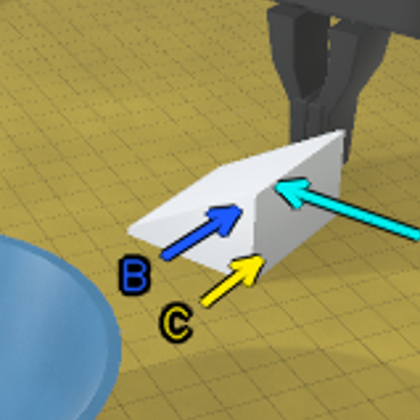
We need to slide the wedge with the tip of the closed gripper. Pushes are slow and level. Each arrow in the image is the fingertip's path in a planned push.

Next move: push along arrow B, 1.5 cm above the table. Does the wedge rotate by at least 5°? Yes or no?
No
